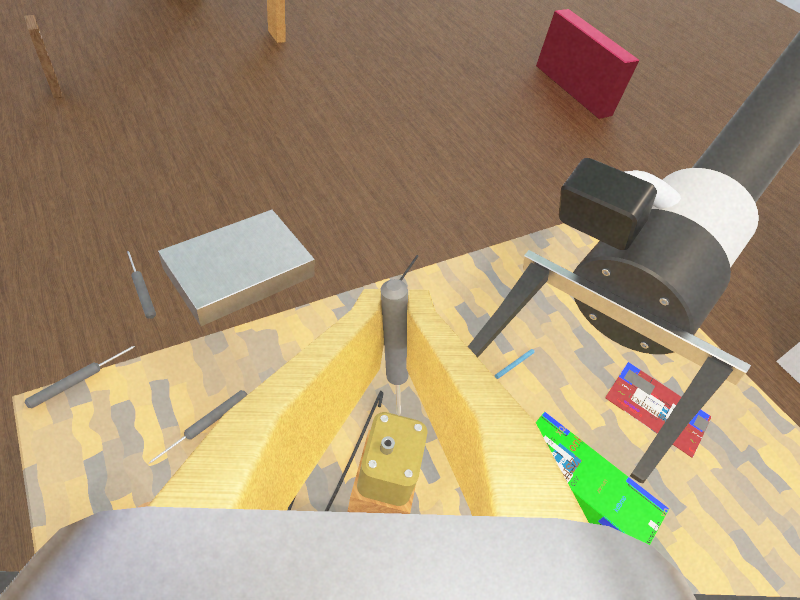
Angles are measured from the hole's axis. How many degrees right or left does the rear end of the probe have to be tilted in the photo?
9° right.
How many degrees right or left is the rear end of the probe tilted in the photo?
9° left.
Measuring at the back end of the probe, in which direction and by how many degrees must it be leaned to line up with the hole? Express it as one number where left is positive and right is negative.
-9°
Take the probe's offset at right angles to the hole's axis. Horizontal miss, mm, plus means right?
1.4 mm
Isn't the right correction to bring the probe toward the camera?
No
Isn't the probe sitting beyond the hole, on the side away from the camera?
No
